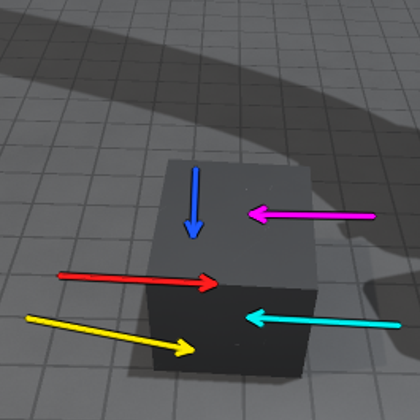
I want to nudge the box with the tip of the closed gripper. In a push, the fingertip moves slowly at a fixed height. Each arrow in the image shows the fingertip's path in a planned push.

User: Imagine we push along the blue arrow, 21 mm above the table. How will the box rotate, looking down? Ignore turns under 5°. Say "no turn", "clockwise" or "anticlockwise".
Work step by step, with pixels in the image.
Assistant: The push goes from (195, 169) to (193, 235).
In the image, it goes mostly down.
The center of mass is at (233, 266).
The push's line passes left of the center of mass.
Pushing down, left of the center of mass, turns it counterclockwise.
Answer: anticlockwise
